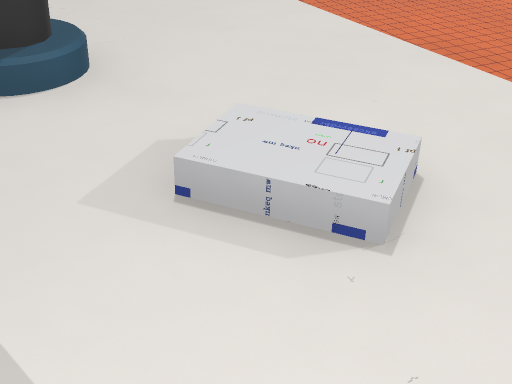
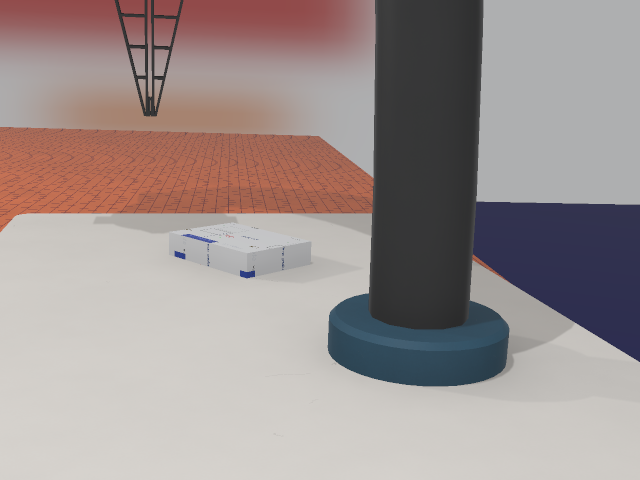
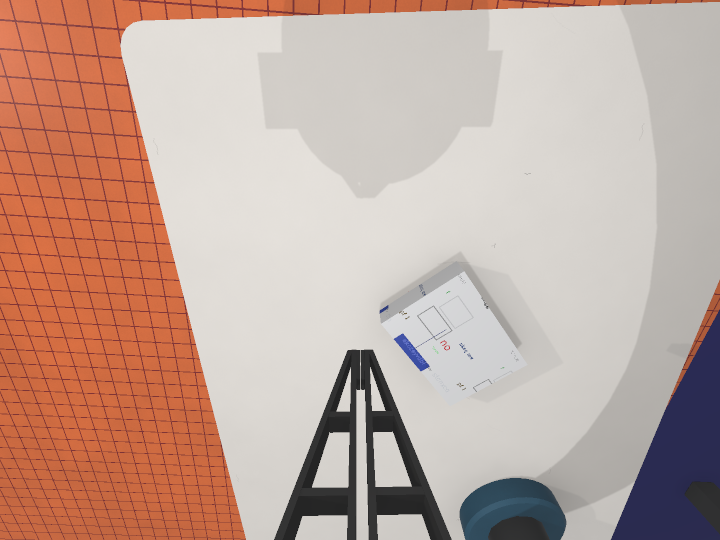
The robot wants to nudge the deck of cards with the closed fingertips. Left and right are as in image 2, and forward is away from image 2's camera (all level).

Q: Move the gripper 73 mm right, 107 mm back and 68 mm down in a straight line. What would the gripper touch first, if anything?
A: Nothing
